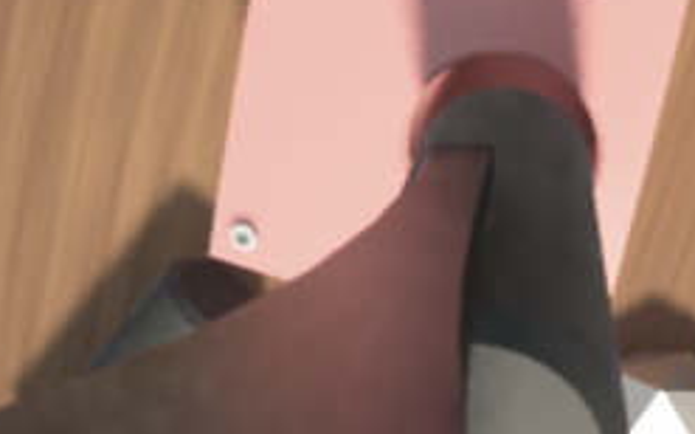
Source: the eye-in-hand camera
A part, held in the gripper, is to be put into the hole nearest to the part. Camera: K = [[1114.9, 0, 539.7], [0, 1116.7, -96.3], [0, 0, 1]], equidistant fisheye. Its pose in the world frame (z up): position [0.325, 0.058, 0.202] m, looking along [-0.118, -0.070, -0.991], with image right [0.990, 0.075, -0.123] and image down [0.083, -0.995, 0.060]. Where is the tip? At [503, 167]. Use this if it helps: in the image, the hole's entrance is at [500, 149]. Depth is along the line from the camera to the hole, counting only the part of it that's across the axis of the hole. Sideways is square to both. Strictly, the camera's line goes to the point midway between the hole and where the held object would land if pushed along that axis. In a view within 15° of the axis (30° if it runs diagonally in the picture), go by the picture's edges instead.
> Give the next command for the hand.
Tilt the part's back end 5.7 deg left and 3.9 deg to the far side, pivoting on its tip. Shift the part 2 mm left. Then push it straight in.

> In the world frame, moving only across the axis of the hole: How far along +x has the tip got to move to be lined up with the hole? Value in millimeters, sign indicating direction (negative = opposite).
-2

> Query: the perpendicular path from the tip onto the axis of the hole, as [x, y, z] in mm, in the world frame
[-1.9, -0.2, 0.0]

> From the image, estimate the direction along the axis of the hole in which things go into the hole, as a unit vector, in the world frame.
[0.00, 0.00, -1.00]
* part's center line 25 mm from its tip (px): [496, 227]
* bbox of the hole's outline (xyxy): [406, 55, 597, 239]
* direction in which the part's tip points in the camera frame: [0.00, -0.05, 1.00]
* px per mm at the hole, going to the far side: 6.5
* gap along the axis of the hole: 9 mm
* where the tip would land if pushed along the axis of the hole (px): [513, 149]
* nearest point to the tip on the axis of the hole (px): [490, 167]
